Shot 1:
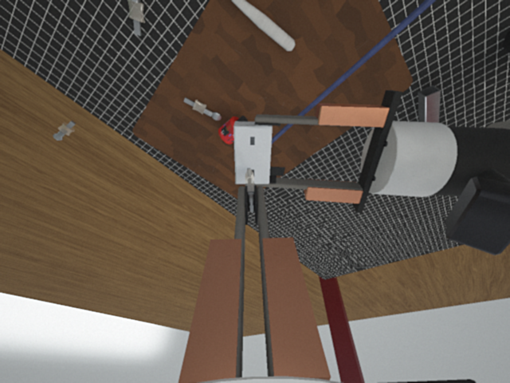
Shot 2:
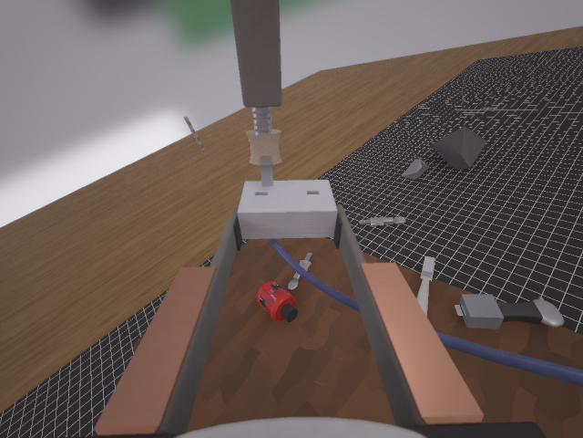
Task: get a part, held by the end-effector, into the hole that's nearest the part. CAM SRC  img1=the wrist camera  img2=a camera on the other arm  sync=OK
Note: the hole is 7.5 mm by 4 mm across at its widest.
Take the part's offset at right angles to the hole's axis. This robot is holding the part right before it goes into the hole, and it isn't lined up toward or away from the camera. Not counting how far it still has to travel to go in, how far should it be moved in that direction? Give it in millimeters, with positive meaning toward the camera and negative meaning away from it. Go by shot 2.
+3 mm
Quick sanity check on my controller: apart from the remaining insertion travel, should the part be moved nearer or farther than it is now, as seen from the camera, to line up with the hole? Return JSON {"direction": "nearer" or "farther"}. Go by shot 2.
{"direction": "nearer"}
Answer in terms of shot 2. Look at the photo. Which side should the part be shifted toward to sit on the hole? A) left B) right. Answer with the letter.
A
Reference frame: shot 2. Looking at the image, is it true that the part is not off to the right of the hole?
No
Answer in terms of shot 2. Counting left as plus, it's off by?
-4 mm
